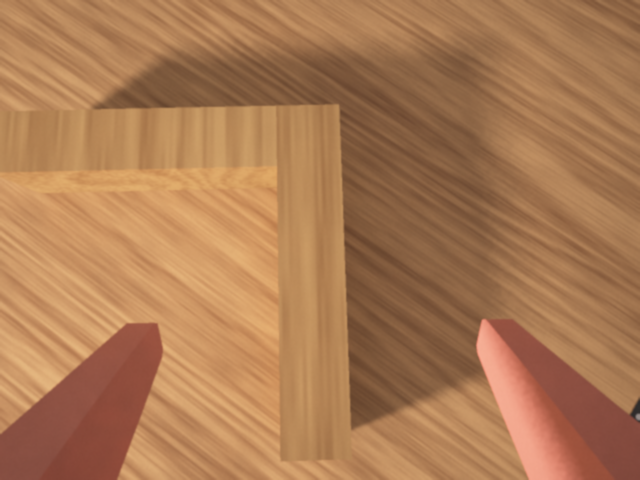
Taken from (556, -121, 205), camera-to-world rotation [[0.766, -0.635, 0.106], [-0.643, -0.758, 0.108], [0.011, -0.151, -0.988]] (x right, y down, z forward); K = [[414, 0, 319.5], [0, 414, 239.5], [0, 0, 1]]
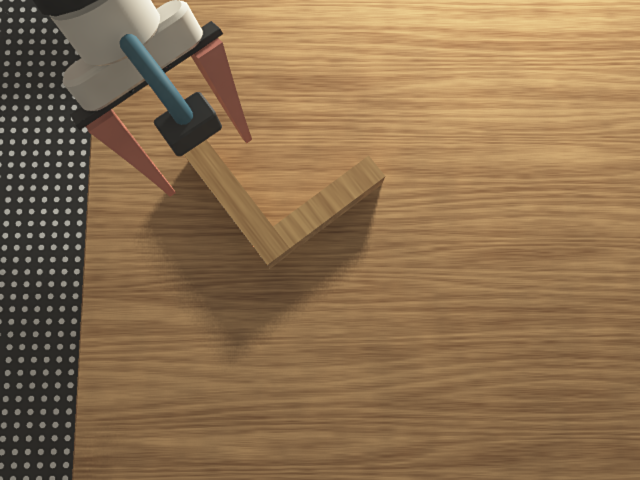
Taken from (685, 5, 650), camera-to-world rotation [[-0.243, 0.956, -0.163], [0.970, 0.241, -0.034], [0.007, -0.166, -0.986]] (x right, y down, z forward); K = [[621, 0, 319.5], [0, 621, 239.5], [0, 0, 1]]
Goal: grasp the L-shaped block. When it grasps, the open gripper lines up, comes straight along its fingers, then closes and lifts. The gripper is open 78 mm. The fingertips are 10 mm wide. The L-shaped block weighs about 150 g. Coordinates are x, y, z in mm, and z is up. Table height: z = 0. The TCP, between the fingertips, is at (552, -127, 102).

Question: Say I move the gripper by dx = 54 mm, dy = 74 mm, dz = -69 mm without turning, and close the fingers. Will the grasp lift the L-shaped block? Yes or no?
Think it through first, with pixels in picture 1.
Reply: Open fingertips: (216, 112) and (392, 112)
Their height above the table: 33 mm
Way in: a finger hits the L-shaped block at (216, 123).
Answer: No

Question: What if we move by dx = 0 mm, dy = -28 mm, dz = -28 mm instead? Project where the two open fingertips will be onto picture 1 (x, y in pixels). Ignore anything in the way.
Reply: (250, 402) and (506, 398)

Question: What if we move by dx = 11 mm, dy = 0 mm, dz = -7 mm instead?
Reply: (203, 307) and (499, 304)
